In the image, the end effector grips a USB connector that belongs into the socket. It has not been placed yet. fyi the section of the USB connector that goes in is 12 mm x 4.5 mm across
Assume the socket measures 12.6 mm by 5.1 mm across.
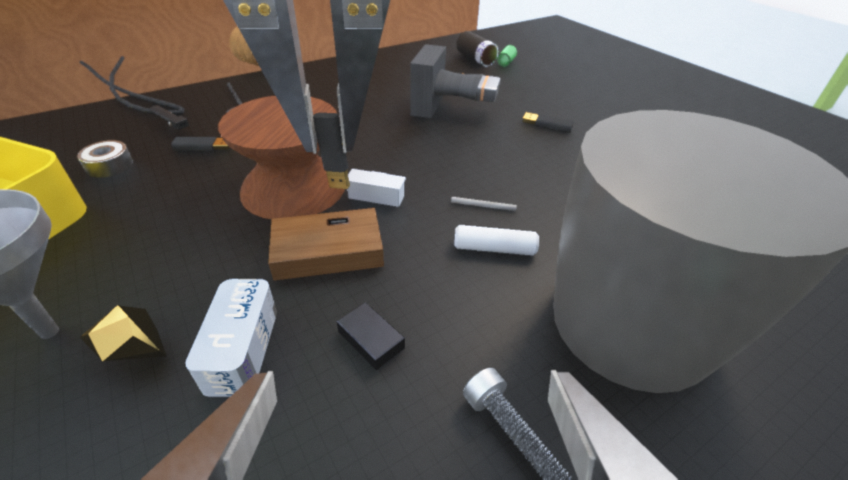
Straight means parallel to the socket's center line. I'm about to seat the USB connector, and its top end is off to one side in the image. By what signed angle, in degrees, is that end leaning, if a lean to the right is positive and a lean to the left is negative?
-4°

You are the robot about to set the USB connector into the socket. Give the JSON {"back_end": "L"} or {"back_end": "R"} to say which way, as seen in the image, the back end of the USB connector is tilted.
{"back_end": "L"}

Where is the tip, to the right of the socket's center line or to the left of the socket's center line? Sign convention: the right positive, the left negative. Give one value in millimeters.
4

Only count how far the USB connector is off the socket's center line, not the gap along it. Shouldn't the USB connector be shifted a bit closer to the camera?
Yes

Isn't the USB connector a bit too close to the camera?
No

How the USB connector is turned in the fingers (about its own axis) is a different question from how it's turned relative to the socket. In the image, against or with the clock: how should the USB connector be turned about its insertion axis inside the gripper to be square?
against the clock

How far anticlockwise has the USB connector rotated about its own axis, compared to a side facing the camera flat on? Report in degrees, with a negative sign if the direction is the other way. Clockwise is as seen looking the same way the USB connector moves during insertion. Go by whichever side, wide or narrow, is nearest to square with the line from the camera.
-29

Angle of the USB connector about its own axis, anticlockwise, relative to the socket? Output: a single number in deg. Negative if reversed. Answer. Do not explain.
-27

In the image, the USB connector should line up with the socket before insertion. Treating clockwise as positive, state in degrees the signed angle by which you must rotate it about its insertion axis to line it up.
-27°

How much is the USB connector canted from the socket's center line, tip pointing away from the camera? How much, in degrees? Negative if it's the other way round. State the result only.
-6
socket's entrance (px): (338, 221)
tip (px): (339, 186)
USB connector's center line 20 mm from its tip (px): (333, 156)
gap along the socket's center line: 25 mm
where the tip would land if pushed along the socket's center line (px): (343, 218)
